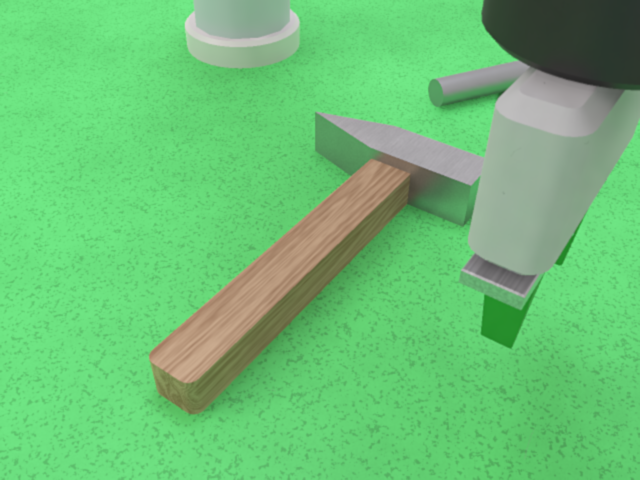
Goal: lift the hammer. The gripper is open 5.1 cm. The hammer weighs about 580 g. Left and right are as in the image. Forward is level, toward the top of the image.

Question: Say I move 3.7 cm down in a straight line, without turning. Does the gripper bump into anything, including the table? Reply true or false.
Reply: false
